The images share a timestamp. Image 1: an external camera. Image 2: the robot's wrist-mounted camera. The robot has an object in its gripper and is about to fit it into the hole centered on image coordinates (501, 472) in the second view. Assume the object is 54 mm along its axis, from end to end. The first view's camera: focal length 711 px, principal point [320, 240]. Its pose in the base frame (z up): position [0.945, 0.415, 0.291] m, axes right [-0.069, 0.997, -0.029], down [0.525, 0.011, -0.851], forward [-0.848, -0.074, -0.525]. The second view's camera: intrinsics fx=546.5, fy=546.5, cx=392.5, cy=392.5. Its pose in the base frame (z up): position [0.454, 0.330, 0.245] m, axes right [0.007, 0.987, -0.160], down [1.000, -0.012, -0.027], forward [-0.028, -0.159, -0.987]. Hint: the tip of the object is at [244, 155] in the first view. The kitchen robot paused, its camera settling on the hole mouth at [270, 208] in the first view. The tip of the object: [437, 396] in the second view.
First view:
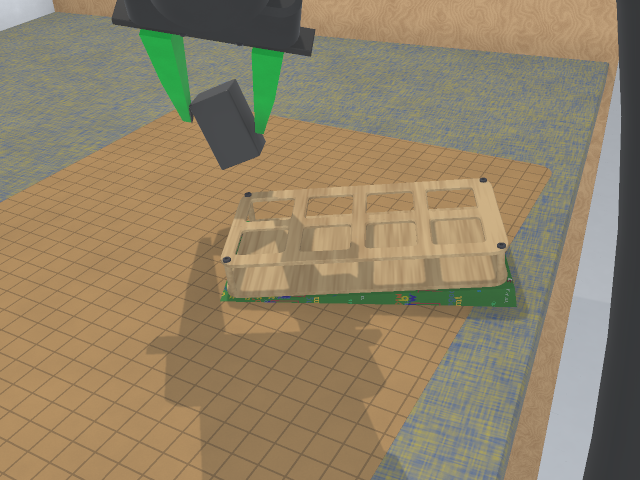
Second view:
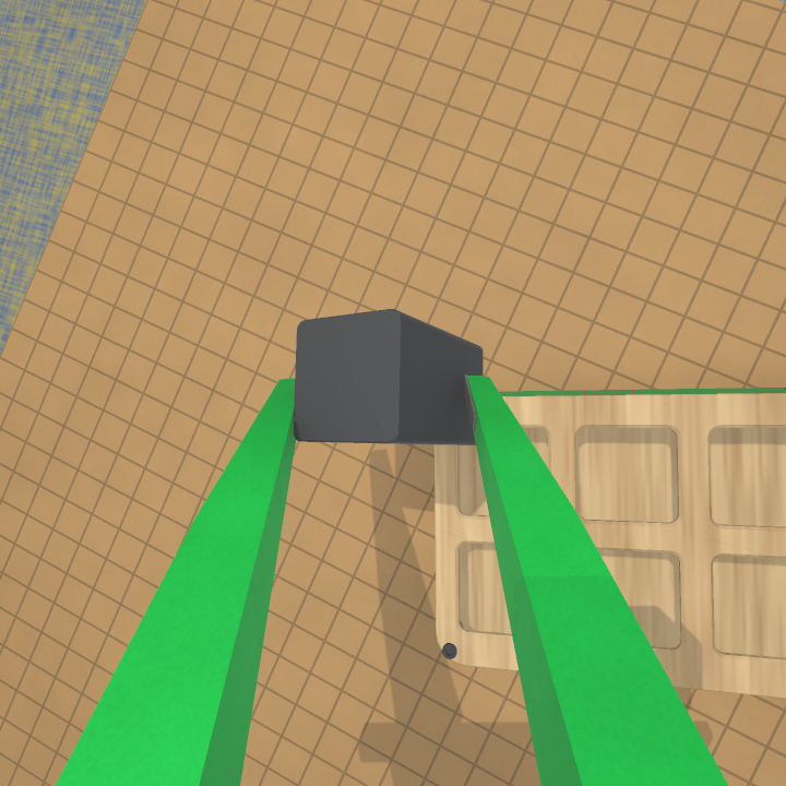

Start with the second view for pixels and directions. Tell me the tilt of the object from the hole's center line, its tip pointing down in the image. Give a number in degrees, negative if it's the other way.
+4
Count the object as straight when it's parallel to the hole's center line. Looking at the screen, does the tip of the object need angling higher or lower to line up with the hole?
Higher
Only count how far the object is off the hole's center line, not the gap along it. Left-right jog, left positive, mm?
-20 mm
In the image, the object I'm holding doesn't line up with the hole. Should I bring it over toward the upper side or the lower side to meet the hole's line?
lower
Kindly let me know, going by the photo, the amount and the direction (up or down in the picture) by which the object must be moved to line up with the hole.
Down, 29 mm
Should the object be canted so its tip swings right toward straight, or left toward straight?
Left
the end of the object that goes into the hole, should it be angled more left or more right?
left
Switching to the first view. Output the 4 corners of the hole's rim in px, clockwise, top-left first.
[251, 199], [295, 196], [290, 218], [244, 221]
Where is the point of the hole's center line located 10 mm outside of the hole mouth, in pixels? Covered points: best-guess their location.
[268, 197]
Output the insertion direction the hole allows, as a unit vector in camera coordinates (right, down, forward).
[0.10, 0.85, 0.52]
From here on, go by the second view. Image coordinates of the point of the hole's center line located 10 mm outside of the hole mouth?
[500, 475]
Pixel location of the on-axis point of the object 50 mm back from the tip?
[352, 379]
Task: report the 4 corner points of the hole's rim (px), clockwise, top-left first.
[456, 427], [547, 427], [549, 519], [457, 515]
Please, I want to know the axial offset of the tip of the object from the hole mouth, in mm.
32 mm
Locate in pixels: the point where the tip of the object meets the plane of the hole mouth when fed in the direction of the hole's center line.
[450, 397]
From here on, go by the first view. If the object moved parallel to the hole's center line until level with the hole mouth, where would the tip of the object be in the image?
[250, 192]
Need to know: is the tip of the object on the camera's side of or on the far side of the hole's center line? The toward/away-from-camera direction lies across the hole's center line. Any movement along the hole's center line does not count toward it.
Far side
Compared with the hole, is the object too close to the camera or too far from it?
Too far
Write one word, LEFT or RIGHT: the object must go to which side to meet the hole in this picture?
RIGHT
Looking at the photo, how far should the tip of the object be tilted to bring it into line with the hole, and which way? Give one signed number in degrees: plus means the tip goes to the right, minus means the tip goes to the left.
-16°
